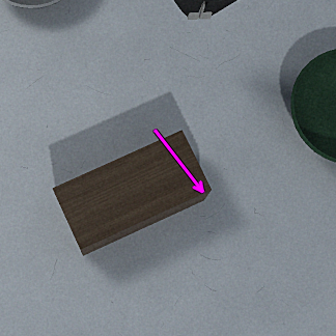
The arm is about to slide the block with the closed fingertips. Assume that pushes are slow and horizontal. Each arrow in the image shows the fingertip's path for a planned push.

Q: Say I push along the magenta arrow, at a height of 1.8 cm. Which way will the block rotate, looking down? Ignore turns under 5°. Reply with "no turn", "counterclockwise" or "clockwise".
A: clockwise
